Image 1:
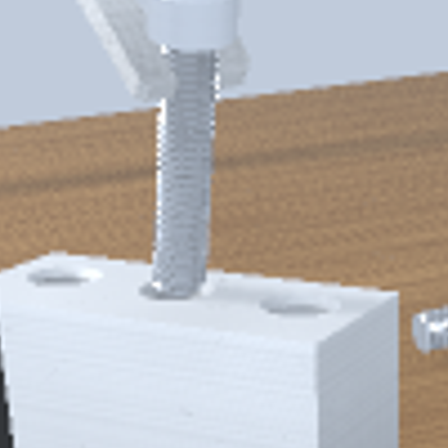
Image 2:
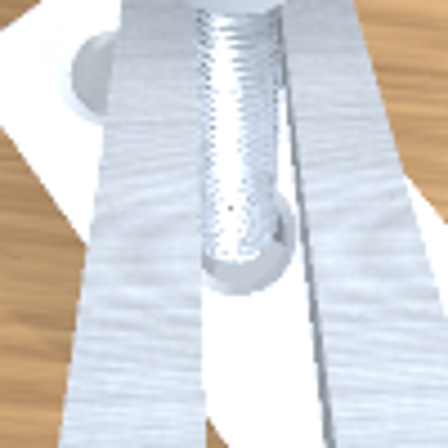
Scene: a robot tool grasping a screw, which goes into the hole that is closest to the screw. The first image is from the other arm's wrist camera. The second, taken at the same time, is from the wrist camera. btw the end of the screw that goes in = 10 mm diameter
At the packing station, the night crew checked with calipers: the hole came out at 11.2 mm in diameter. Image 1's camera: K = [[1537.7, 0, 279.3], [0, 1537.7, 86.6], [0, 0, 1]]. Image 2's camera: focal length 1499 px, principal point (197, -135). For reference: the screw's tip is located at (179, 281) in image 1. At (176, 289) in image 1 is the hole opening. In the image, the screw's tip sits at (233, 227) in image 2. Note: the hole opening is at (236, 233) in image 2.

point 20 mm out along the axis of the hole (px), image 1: (174, 183)
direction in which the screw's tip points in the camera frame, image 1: [-0.07, 0.89, 0.46]
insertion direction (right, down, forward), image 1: [0.01, 0.99, 0.13]
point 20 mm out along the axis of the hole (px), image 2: (223, 203)
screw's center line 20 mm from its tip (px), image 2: (233, 132)
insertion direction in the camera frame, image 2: [0.09, 0.39, 0.92]
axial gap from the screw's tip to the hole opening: 1.7 mm
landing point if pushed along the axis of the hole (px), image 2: (234, 229)
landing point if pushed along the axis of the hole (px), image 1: (179, 290)
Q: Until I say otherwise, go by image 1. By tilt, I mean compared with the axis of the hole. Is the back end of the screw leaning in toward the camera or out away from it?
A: toward
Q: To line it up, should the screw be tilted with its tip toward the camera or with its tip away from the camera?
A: Tilt it 20° with its tip toward the camera.
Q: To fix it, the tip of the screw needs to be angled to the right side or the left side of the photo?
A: It needs to be angled to the right side.
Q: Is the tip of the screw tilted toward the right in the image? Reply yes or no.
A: no
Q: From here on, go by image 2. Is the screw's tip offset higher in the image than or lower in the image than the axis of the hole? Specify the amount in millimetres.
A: higher, 0.5 mm
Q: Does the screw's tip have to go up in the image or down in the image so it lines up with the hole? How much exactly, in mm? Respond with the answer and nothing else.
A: down, 0.5 mm
